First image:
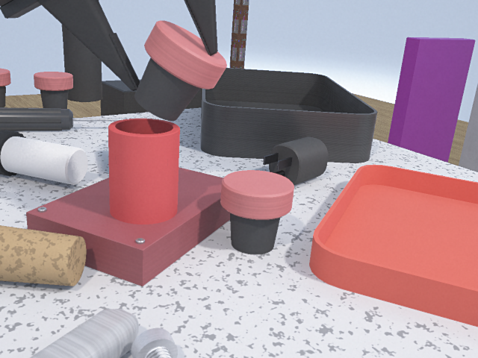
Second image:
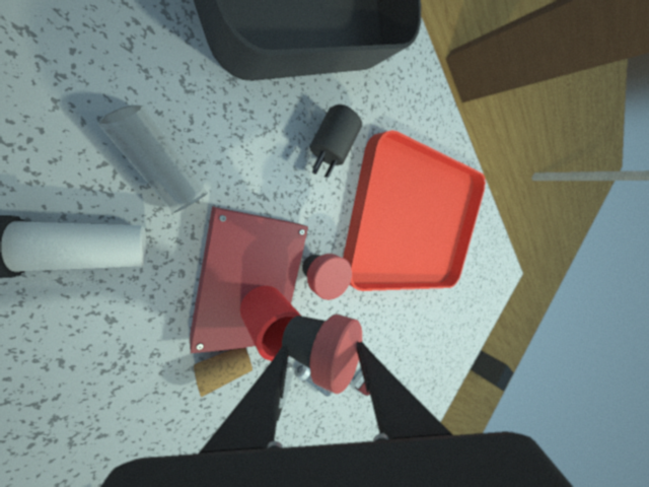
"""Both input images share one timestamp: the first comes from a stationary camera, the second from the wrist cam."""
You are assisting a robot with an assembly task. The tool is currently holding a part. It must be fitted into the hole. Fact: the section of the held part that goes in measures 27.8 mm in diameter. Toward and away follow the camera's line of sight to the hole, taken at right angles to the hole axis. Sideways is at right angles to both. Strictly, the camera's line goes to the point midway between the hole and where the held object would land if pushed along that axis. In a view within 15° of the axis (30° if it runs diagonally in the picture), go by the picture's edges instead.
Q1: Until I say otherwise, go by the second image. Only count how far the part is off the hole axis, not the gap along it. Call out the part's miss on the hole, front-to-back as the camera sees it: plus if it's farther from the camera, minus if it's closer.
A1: -3.4 mm
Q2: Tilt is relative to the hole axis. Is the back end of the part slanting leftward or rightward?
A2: It slants rightward.
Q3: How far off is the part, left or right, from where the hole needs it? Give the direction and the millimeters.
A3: 6.1 mm right
